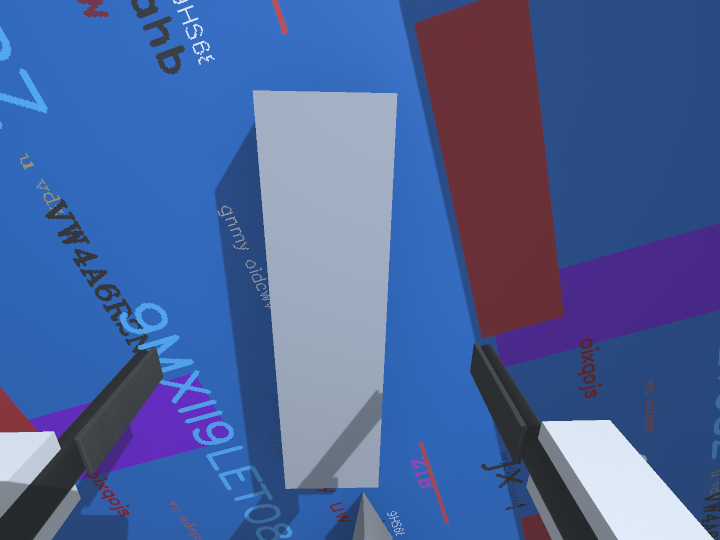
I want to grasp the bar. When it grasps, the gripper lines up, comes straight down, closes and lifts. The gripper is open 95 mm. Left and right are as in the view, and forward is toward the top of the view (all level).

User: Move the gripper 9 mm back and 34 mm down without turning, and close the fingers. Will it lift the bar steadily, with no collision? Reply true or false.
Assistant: true

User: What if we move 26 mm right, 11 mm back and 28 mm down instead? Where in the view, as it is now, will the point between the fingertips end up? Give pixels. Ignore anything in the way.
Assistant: (392, 340)

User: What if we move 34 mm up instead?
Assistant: (306, 450)
